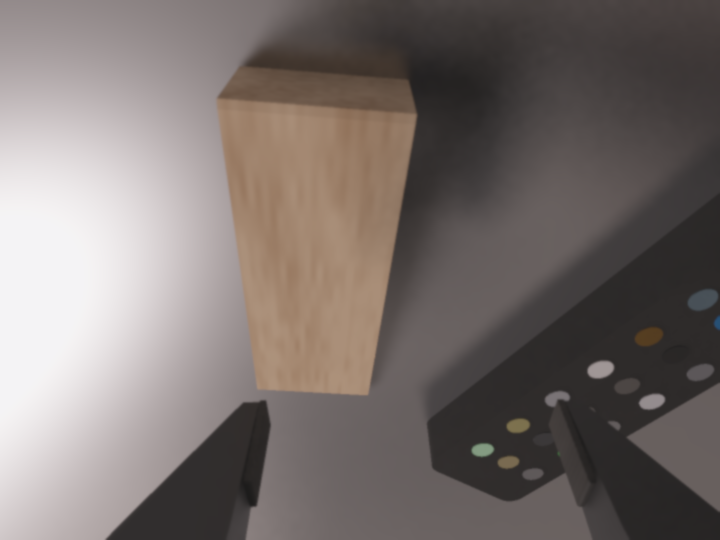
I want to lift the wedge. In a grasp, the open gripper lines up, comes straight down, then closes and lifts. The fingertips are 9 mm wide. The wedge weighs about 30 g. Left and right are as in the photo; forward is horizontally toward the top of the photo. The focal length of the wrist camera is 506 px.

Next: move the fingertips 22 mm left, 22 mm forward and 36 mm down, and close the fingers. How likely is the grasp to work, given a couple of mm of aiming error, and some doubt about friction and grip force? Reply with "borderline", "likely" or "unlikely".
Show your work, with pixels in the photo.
Open fingertips: (193, 242) and (441, 241)
Their height above the table: 9 mm
Way in: clear.
The fingers overlap it by 7 mm from their tips.
Width at the pads: 37 mm
Once gripped, the pads press on it about 5° from head-on.
Weight: about 30 g
Center of mass: (317, 238), 0 mm horizontally from the middle of where it's gripped
The pads can hold that.
Answer: likely
